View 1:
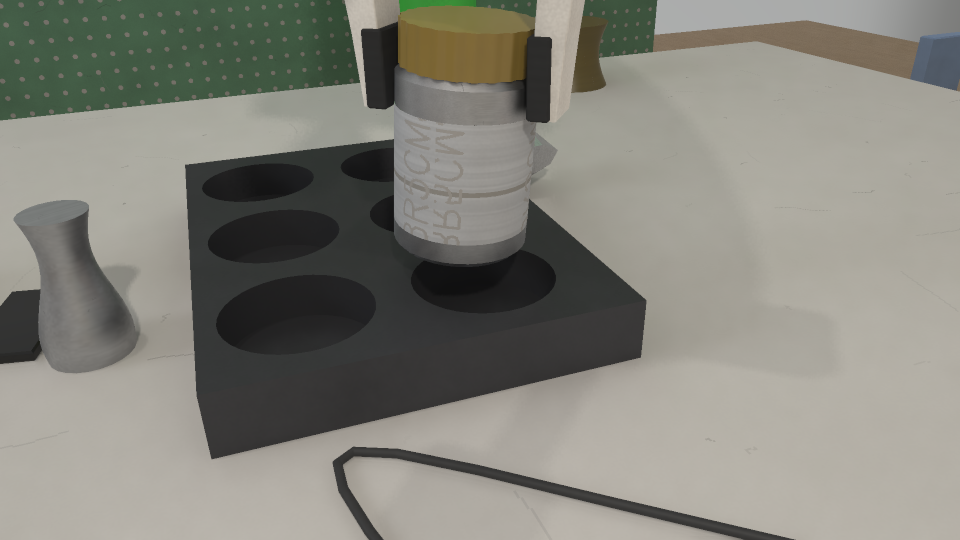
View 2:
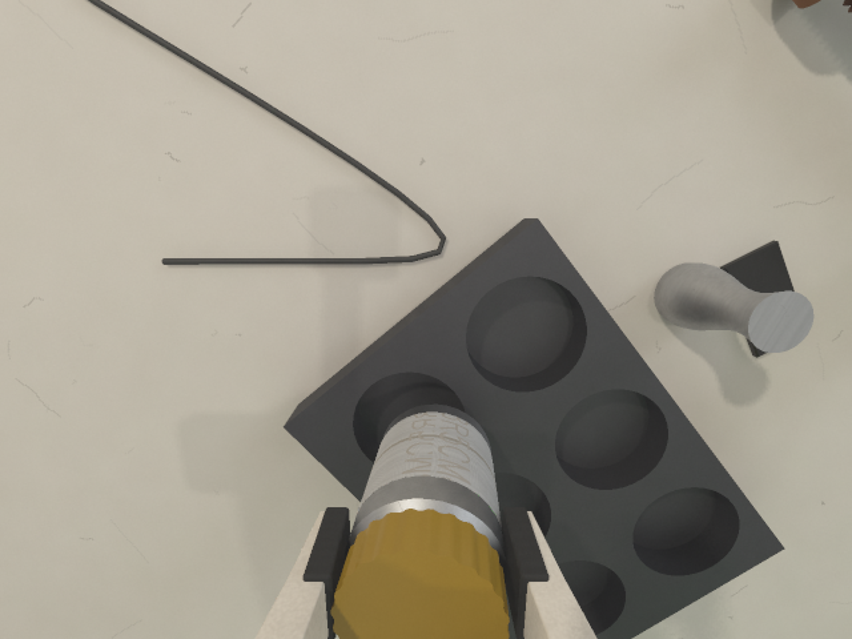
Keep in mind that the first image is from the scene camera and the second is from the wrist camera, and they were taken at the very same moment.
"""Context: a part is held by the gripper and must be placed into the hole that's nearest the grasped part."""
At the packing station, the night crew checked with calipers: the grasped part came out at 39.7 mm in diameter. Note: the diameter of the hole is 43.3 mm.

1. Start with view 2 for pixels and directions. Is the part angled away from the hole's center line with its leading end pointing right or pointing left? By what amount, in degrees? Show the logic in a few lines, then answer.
Leading end at (435, 451)
50 mm back along its center line: (424, 566)
If it were straight, that would be at (440, 567)
The difference has a component of 15.8 px left
At about 4.09 px/mm, that's 15.8 / 4.09 = 3.9 mm
Its rear end leans asin(3.9 / 50) = 4° that way, so its leading end points right
So: Right, 4 degrees
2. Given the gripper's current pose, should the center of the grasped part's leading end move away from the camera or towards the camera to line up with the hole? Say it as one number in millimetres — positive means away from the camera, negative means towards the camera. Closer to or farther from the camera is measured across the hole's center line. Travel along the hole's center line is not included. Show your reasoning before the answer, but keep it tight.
View 2: leading end at (435, 451), hole at (409, 425)
View 1: leading end at (459, 238), hole at (483, 276)
Let g be the gap along the axis, d the offset away from view 2's camera, and s the offset to the right in view 2
s ≈ 9.7 mm
In view 2 it looks 8.6 mm out along the axis: 0.49 g + 0.87 d - 0.05 s = 8.6
In view 1 it looks 11.5 mm out along the axis: 0.88 g + 0.44 d + 0.17 s = 11.5
Solving: g = 8.3 mm, d = 5.8 mm
So: -5.8
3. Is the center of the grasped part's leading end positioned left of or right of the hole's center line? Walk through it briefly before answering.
Leading end at (435, 451), hole at (409, 425)
Gap along the axis ≈ 8.3 mm
Pushed straight in, it lands at (435, 439)
Its miss has a component of 25.5 px right
Scale that way ≈ 2.62 px/mm
Offset = 25.5 / 2.62 = 9.7 mm
So: Right
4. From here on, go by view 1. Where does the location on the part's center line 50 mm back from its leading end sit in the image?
(467, 74)
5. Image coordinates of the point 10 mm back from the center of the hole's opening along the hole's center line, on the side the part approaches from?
(482, 246)
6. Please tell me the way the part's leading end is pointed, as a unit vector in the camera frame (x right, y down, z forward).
[-0.06, 0.87, 0.48]
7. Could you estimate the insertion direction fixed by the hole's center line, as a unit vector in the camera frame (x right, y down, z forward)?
[0.02, 0.89, 0.46]
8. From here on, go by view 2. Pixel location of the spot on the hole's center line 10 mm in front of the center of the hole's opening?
(408, 439)
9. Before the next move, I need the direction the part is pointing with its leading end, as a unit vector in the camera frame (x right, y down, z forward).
[0.08, -0.25, 0.97]
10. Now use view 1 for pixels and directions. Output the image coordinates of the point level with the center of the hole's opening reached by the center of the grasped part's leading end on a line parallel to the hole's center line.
(460, 263)
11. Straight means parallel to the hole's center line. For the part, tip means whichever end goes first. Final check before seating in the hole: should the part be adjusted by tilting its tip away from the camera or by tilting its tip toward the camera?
It should be adjusted by tilting its tip 2° toward the camera.
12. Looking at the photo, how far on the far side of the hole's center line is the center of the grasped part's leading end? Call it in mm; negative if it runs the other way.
9.0
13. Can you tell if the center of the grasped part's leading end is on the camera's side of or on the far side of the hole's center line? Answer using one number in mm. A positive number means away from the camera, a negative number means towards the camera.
9.0
